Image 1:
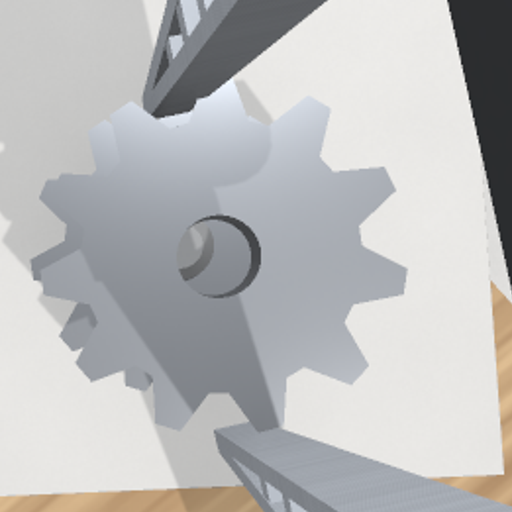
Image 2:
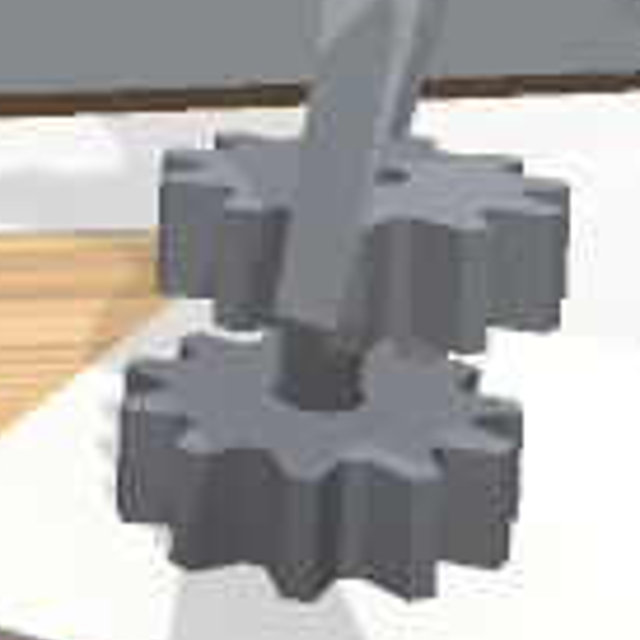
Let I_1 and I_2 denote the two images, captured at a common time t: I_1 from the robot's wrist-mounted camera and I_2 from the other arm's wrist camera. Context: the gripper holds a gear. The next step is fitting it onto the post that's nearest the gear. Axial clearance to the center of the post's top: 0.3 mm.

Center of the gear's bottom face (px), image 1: [212, 257]
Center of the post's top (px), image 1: [180, 245]
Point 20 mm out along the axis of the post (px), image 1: [184, 242]
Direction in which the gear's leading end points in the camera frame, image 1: [0.15, -0.02, 0.99]
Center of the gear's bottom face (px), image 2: [357, 283]
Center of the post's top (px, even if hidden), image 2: [324, 274]
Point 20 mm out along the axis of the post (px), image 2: [331, 131]
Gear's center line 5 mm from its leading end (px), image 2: [358, 247]
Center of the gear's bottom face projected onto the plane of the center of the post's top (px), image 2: [357, 285]
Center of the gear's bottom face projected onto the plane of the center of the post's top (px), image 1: [212, 257]
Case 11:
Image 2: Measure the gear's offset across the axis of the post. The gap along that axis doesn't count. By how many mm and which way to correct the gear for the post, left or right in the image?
4.5 mm left
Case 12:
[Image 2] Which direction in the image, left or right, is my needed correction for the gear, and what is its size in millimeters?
Left, 4.5 mm
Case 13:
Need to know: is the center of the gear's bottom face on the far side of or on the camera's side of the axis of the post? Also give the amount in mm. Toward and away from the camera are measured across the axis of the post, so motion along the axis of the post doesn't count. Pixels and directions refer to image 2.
Camera's side, 3.8 mm
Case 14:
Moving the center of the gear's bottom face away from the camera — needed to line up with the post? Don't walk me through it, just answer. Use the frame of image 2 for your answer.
Yes
